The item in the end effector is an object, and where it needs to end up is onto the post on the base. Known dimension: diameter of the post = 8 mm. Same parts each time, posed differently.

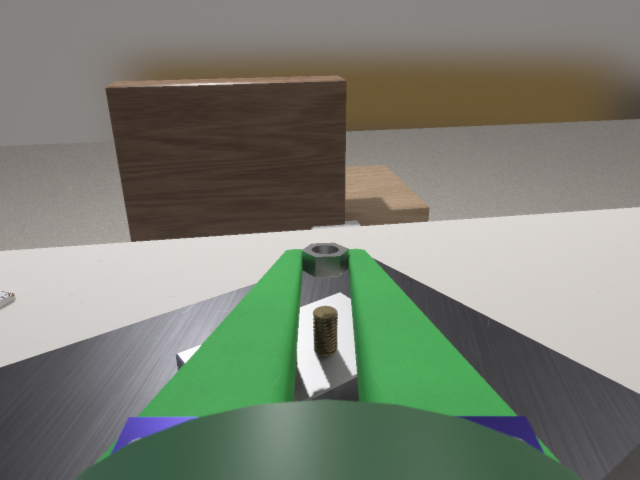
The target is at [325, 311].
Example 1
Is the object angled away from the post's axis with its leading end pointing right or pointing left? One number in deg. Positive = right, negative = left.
-1
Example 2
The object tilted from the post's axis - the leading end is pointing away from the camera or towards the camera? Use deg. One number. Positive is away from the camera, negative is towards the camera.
-5
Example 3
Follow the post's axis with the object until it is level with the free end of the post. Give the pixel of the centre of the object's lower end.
[325, 301]

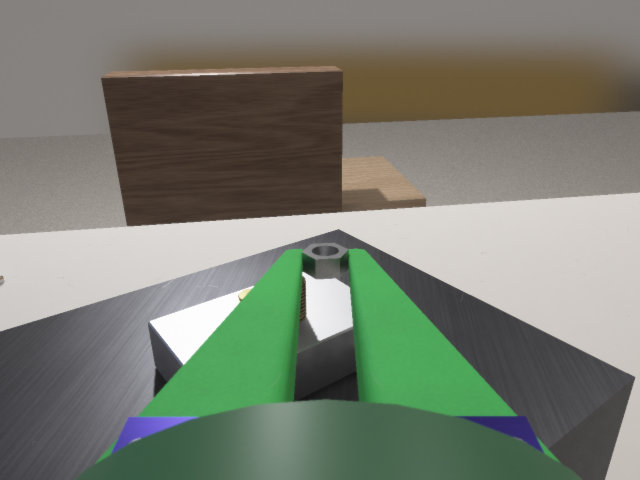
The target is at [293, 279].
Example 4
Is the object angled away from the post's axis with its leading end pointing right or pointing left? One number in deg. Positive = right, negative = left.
0
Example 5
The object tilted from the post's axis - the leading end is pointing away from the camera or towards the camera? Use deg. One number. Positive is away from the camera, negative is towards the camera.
-3
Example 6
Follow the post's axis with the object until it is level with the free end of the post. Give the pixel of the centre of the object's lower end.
[325, 279]

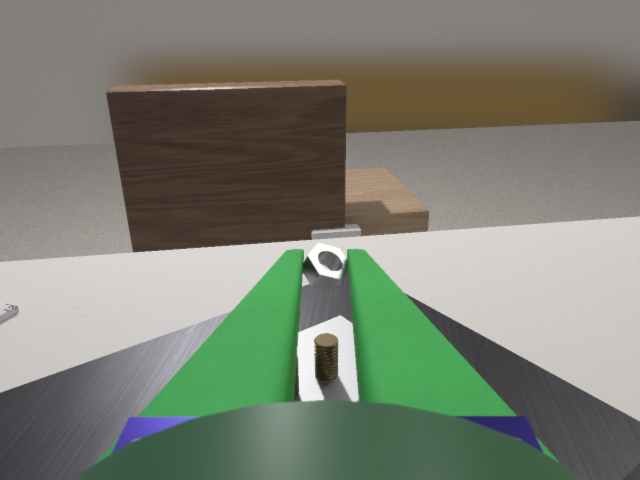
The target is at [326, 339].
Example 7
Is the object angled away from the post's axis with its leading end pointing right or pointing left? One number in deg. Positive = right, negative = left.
-23
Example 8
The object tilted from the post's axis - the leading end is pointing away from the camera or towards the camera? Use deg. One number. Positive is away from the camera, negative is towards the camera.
22
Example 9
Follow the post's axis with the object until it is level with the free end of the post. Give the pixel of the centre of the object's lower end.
[321, 325]

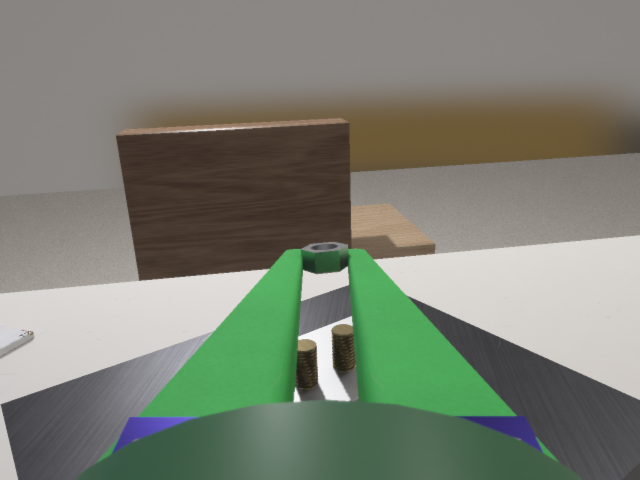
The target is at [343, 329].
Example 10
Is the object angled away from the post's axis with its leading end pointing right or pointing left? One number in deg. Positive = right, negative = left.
2
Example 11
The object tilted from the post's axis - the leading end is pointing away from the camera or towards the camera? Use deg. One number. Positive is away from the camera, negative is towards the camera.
-7
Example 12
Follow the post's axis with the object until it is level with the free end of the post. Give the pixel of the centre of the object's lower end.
[328, 330]

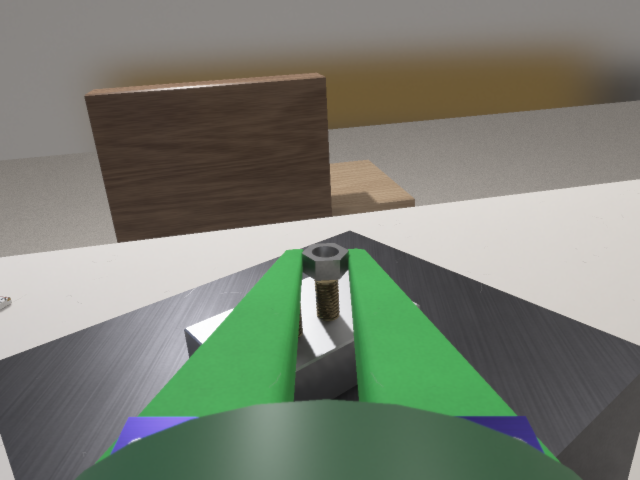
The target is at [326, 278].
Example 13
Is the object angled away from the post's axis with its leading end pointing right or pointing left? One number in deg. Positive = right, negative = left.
-2
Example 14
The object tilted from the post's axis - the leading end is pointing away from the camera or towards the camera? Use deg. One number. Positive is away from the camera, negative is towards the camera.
0
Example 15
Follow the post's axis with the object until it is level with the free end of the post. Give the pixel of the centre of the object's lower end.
[326, 283]
